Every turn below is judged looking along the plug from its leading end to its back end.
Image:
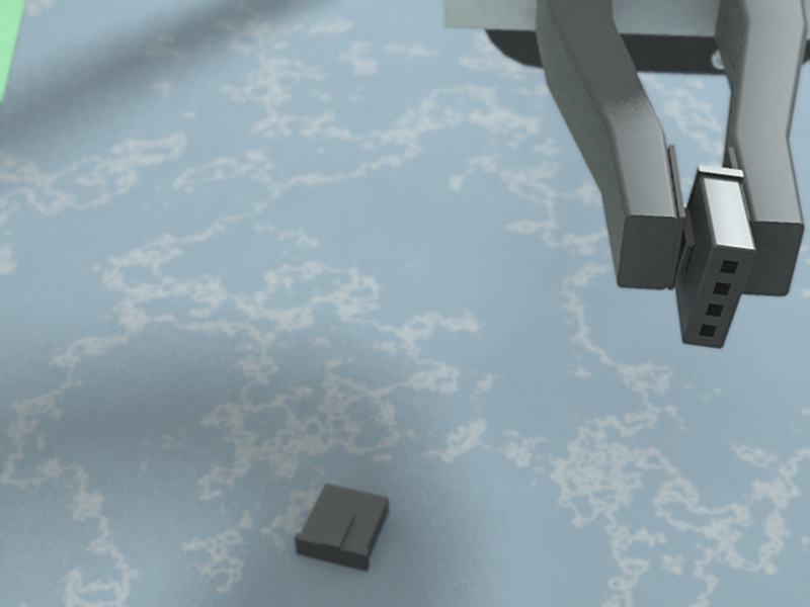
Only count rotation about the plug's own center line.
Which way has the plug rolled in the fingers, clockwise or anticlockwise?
clockwise
